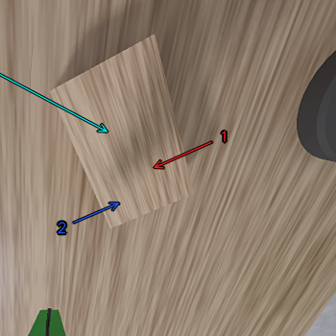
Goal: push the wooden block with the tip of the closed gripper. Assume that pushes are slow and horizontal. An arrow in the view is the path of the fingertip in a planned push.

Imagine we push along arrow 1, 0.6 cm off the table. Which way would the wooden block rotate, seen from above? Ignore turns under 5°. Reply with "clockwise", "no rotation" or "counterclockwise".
clockwise
